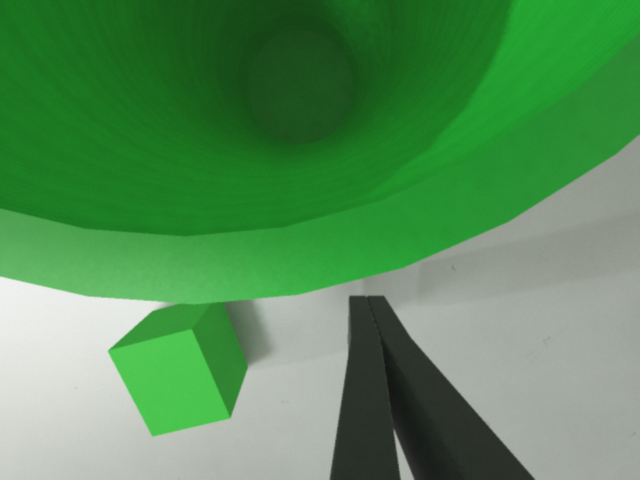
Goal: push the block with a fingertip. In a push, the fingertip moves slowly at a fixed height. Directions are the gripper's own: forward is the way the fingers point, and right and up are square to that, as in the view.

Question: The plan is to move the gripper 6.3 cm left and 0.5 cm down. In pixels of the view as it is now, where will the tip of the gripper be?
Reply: (197, 330)

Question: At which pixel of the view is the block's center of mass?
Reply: (187, 360)

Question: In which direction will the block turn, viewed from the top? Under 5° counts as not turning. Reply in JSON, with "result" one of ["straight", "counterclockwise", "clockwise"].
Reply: {"result": "counterclockwise"}
